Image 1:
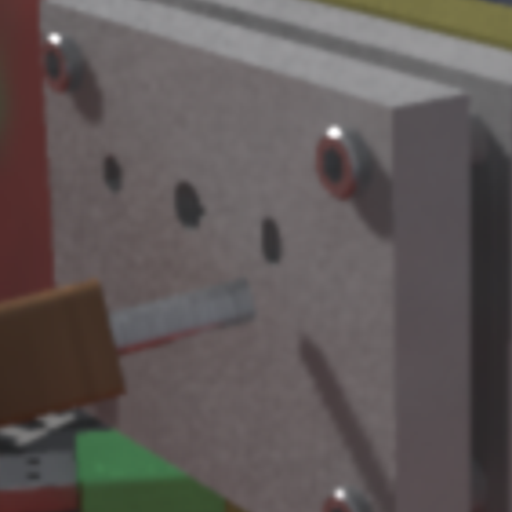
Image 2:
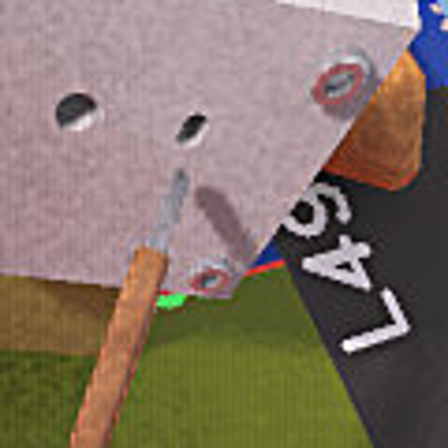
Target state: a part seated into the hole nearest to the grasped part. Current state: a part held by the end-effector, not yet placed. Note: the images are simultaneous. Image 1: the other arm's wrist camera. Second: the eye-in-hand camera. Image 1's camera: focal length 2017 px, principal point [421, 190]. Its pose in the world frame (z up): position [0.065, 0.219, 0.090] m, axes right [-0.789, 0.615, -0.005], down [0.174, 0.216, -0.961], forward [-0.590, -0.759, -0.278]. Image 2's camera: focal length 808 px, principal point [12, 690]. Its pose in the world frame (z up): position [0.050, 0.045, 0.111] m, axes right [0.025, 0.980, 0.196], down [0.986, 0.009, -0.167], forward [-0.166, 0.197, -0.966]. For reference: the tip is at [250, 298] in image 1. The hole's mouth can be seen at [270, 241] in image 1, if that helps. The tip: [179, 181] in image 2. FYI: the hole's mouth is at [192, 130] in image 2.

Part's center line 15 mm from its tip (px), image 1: [77, 345]
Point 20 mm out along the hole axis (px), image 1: [61, 289]
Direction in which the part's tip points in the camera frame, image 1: [0.93, -0.24, 0.26]
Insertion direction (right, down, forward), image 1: [0.79, -0.17, 0.59]
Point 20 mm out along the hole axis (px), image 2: [204, 291]
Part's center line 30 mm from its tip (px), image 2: [99, 416]
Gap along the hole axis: 2.4 mm
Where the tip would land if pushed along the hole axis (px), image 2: [178, 163]
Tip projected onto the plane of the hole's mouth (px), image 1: [273, 292]
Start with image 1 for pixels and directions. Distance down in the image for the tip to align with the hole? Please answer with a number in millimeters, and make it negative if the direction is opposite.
-4.3
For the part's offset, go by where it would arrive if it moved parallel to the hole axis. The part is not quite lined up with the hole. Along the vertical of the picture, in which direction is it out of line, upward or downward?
Downward
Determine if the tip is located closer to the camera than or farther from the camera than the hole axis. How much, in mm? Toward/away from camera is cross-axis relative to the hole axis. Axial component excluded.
Farther, 1.5 mm
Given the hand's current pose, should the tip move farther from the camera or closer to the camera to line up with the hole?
Closer
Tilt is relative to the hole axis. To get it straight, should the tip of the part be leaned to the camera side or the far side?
Lean it 21° to the far side.
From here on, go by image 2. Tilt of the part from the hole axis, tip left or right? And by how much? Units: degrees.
Right, 21°
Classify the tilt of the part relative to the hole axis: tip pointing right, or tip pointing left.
Right
